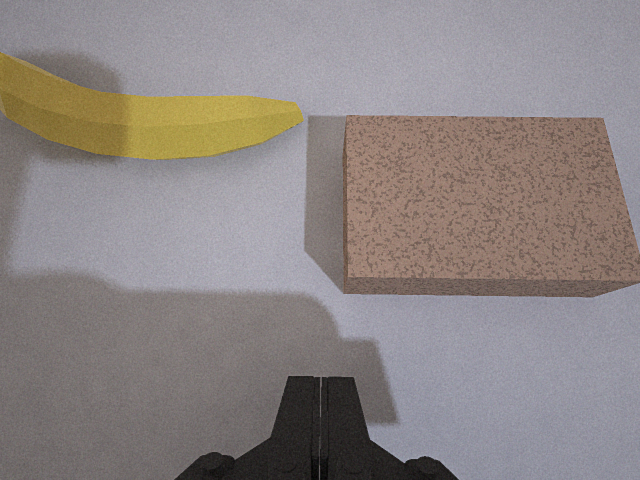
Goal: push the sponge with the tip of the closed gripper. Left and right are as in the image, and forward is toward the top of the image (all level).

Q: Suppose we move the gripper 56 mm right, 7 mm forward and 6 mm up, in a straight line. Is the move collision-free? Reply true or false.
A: true
